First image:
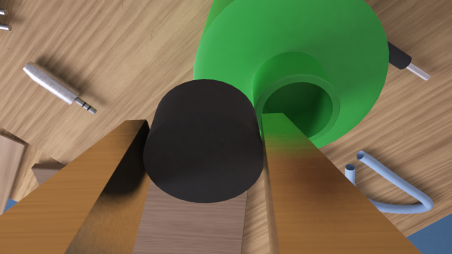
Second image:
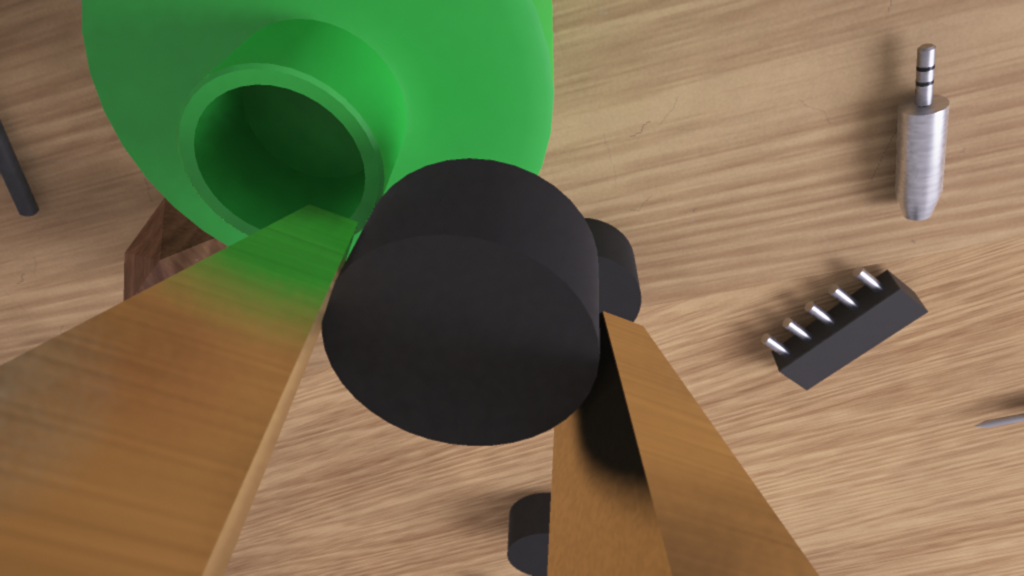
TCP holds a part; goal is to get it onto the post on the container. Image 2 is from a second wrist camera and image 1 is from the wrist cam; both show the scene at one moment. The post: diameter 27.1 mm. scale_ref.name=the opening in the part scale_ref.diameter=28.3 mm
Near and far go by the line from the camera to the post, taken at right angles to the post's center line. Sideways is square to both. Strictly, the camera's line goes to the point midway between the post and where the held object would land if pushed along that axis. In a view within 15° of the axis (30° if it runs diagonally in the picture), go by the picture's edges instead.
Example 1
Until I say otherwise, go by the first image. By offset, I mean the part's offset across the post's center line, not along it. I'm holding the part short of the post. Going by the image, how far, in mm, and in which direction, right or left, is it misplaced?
29 mm, left
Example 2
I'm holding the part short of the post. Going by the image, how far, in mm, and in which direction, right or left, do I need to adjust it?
29 mm, right
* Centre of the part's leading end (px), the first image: (206, 124)
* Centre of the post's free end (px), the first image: (297, 113)
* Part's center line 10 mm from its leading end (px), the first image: (205, 144)
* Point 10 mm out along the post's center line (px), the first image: (302, 131)
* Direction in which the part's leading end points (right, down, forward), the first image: [-0.03, -0.58, 0.82]
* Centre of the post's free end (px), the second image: (280, 167)
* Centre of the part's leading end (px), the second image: (480, 265)
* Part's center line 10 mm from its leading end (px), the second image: (469, 311)
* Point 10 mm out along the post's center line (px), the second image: (254, 206)
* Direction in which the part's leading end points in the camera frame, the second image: [0.10, -0.59, 0.80]
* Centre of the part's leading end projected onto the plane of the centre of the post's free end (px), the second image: (482, 245)
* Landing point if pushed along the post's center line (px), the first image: (207, 116)
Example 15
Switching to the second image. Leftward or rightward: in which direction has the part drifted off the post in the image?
Rightward
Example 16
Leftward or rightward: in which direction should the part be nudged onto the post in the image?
Leftward
